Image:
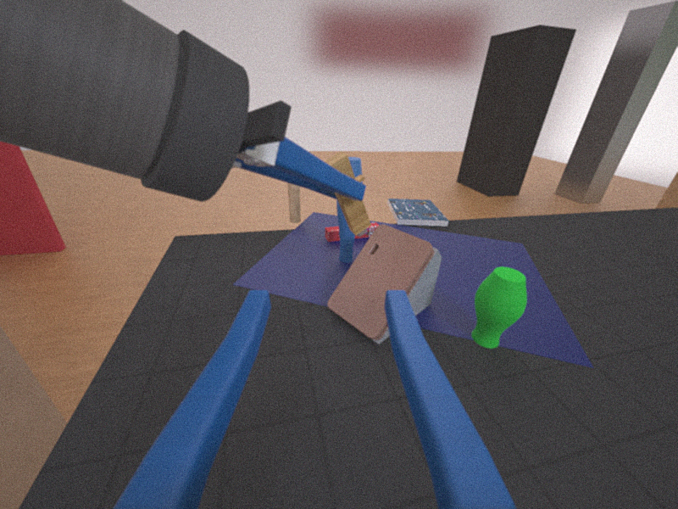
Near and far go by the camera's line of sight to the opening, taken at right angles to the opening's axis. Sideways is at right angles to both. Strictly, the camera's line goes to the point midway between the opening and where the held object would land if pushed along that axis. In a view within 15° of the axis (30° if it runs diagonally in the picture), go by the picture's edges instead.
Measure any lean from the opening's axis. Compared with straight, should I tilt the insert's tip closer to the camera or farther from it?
Farther from the camera.
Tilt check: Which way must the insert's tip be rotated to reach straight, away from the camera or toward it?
The tip must be rotated 6° away from the camera.
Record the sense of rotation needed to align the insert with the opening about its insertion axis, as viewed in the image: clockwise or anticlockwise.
anticlockwise
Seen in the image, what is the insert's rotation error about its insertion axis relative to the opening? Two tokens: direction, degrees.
clockwise 16
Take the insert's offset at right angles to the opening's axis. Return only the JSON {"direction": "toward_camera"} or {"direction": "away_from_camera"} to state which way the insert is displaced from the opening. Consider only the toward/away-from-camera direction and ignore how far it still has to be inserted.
{"direction": "away_from_camera"}
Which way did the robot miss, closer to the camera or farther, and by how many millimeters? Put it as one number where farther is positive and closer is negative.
+2 mm
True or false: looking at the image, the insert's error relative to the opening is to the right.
True
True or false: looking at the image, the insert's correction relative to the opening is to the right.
False
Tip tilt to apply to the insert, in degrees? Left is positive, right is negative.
-14°
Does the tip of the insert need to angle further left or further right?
Further right
